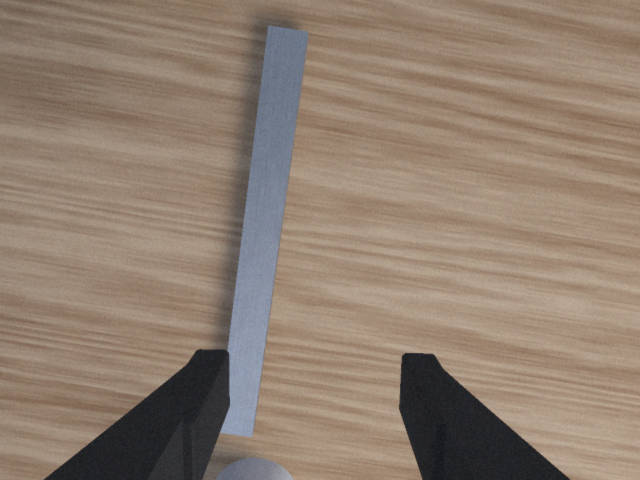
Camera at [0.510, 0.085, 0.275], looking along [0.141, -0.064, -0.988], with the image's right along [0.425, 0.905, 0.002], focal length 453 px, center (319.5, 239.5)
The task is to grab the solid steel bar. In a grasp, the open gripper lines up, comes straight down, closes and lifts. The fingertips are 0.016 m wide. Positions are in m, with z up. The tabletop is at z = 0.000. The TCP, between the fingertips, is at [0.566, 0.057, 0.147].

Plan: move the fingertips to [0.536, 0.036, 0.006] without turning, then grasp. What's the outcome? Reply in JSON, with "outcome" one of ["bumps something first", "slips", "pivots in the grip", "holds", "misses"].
{"outcome": "holds"}
